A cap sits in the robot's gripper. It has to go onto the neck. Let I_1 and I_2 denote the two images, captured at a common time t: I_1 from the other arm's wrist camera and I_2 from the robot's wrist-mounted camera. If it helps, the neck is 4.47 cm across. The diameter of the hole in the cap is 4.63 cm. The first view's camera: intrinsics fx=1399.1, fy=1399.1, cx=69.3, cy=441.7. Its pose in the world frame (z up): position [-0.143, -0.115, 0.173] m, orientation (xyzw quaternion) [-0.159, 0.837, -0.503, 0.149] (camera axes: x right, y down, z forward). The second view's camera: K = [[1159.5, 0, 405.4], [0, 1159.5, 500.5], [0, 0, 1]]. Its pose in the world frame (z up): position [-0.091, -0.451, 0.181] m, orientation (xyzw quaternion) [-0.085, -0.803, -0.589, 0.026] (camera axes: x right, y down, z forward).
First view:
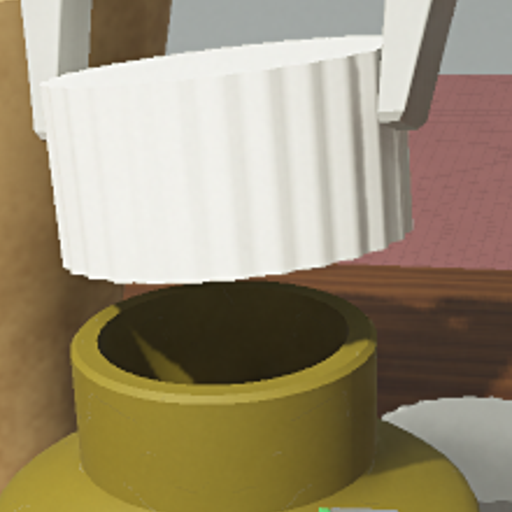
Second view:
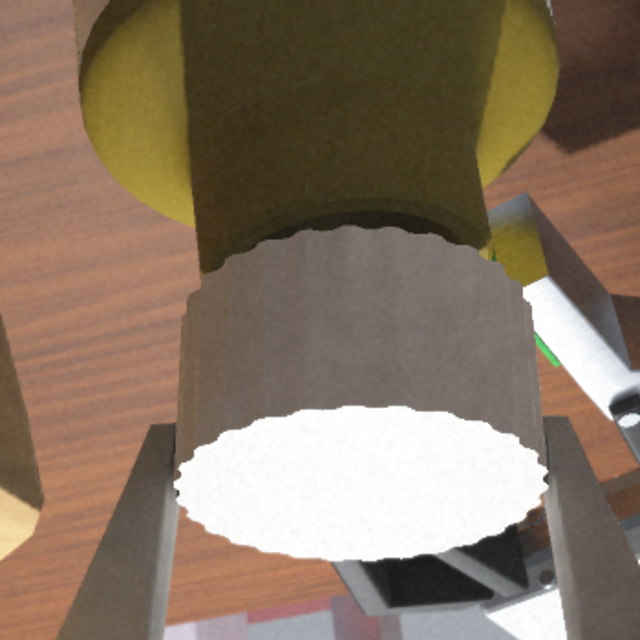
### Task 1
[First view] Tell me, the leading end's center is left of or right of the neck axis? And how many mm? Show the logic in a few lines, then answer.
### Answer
Leading end at (234, 241), neck at (221, 332)
Gap along the axis ≈ 12.2 mm
Pushed straight on, it lands at (237, 319)
Its miss has a component of 16.7 px right
Scale that way ≈ 6.82 px/mm
Offset = 16.7 / 6.82 = 2.4 mm
Answer: 2.4 mm right
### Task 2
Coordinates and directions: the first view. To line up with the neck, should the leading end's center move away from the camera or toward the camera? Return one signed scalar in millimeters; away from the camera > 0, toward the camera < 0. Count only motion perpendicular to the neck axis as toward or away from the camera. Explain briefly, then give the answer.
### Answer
The first view: leading end at (234, 241), neck at (221, 332)
The second view: leading end at (358, 333), neck at (349, 277)
Let g be the gap along the axis, d the offset away from the first view's camera, and s the offset to the right in the first view
s ≈ 2.5 mm
In the first view it looks 13.1 mm out along the axis: 0.92 g + 0.39 d = 13.1
In the second view it looks 8.0 mm out along the axis: 0.88 g - 0.44 d - 0.2 s = 8.0
Solving: g = 12.1 mm, d = 5.0 mm
Answer: -5.0
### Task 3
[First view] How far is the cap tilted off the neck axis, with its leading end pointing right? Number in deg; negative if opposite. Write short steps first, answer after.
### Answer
Leading end at (234, 241)
20 mm back along its center line: (222, 101)
If it were straight, that would be at (229, 103)
The difference has a component of 7.3 px left
At about 7.21 px/mm, that's 7.3 / 7.21 = 1.0 mm
Its tail end leans asin(1.0 / 20) = 3° that way, so its leading end points right
Answer: 3
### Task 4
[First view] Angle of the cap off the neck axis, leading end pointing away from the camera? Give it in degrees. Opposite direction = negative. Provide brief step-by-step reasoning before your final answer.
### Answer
If it were straight, the cap would be seen about 71° from end-on
It's seen about 79° from end-on
Its tail end leans 79 - 71 = 8° away from the camera, so its leading end points toward the camera
Answer: -8
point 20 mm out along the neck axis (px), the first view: (215, 200)
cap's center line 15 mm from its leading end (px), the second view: (360, 425)
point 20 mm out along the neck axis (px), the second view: (366, 397)
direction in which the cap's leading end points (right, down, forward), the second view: [-0.04, -0.91, 0.40]
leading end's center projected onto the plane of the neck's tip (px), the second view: (348, 259)
